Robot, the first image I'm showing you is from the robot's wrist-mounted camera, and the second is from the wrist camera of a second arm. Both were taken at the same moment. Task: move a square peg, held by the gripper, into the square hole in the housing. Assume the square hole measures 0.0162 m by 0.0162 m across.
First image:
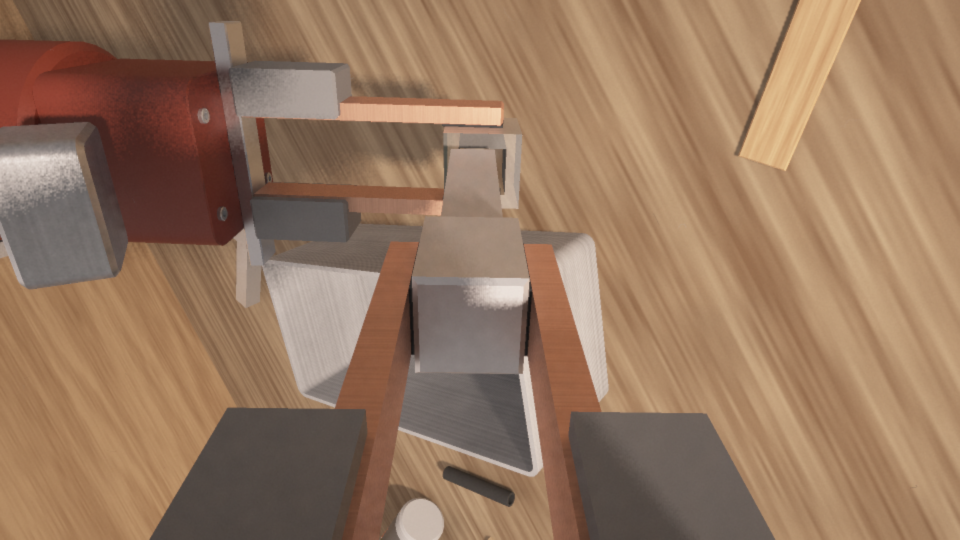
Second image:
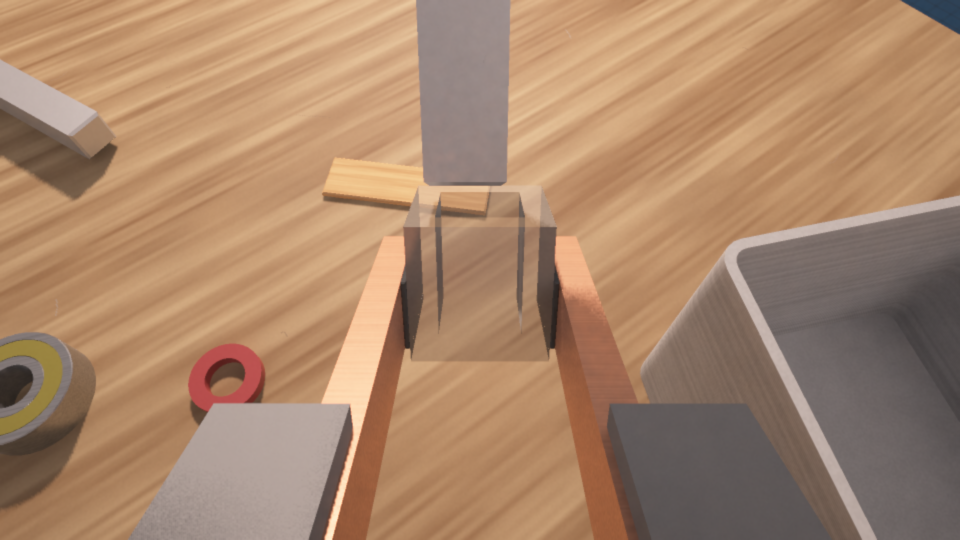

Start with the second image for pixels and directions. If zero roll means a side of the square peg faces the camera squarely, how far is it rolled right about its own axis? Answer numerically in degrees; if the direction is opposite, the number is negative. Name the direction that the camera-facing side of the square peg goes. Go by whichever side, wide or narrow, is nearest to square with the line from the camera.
-1
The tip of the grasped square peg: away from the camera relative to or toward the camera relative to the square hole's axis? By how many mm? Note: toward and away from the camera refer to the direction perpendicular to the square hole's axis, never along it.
3.3 mm toward
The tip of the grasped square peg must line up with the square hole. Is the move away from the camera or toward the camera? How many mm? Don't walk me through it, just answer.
3.3 mm away
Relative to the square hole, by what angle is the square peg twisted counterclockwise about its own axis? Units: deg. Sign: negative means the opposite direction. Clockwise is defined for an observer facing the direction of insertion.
0
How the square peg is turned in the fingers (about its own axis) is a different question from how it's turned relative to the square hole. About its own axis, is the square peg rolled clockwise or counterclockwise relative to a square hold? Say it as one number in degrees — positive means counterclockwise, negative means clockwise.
0
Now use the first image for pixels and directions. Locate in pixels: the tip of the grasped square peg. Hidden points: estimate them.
[472, 169]
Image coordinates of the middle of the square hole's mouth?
[482, 171]
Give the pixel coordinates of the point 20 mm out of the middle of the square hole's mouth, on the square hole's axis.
[482, 190]
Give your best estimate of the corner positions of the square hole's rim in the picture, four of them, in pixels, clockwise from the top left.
[458, 148], [506, 149], [504, 194], [458, 194]
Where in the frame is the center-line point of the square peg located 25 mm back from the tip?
[472, 194]
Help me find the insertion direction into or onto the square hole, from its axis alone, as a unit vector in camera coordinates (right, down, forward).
[-0.01, -0.44, 0.90]
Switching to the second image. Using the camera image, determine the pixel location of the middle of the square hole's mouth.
[479, 203]
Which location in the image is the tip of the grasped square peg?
[466, 177]
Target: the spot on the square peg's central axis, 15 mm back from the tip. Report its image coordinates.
[465, 91]
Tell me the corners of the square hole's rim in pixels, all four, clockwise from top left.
[440, 192], [519, 192], [525, 217], [434, 217]
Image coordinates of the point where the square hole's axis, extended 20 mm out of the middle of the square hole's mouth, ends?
[479, 95]
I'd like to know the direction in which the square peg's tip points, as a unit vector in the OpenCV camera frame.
[0.00, 0.92, 0.40]
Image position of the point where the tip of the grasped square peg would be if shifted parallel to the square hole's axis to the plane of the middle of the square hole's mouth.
[466, 209]
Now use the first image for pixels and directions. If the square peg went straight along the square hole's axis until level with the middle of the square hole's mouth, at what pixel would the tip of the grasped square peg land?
[472, 164]
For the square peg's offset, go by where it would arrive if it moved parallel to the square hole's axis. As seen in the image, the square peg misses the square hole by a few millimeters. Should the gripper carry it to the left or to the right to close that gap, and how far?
To the right, 3.2 mm
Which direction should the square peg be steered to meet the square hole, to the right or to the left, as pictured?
It should be steered to the right.
